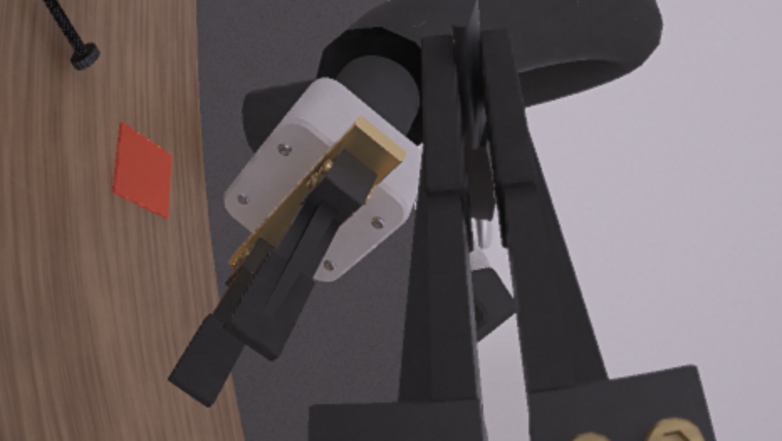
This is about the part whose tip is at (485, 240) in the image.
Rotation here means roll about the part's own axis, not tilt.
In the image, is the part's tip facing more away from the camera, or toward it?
away
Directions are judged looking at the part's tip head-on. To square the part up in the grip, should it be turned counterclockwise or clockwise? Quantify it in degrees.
clockwise, 17 degrees
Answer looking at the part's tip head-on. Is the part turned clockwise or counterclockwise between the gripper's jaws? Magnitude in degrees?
counterclockwise, 17 degrees
